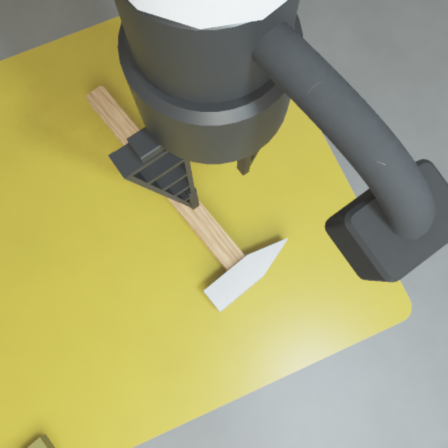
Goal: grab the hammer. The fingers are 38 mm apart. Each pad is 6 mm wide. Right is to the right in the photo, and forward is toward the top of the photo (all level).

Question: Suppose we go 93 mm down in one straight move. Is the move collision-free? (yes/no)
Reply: no
